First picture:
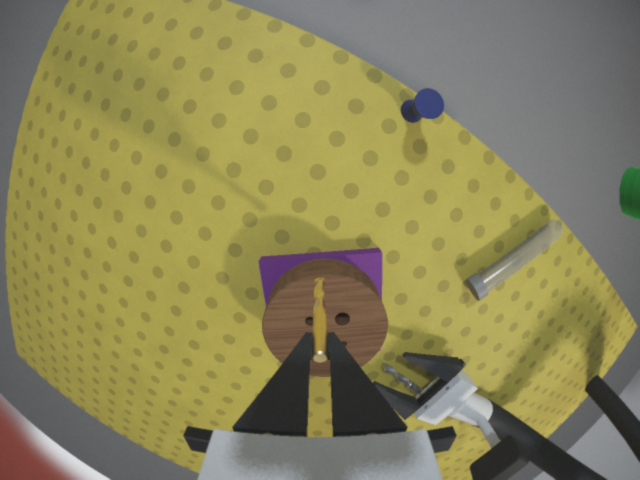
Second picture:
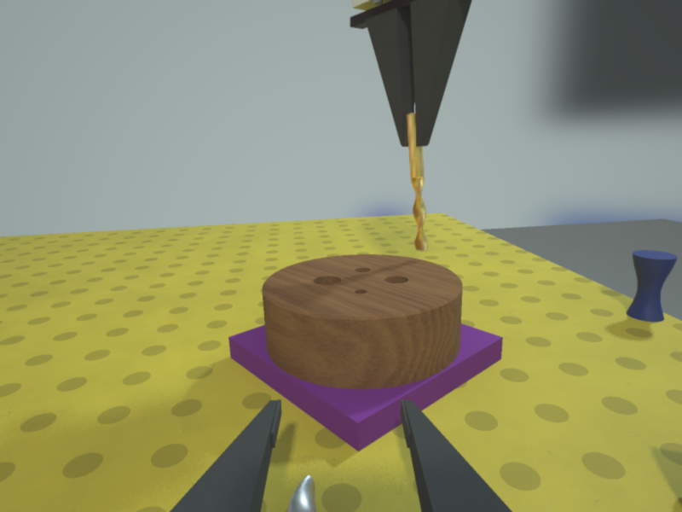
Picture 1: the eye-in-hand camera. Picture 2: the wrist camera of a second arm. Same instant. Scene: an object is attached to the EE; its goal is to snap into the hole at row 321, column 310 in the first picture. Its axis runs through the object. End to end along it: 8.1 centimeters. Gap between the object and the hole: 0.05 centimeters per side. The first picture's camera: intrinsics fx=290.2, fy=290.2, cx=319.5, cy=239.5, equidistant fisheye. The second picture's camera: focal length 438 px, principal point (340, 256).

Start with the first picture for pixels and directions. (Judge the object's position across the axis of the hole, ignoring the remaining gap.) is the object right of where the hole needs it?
yes
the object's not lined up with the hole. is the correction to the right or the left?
to the left
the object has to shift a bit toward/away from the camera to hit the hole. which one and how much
away, 41.3 mm
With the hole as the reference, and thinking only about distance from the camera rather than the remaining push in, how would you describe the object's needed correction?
Further from the camera
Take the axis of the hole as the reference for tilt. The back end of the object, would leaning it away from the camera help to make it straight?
No
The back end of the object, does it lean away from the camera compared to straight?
Yes
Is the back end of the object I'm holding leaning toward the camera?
No.
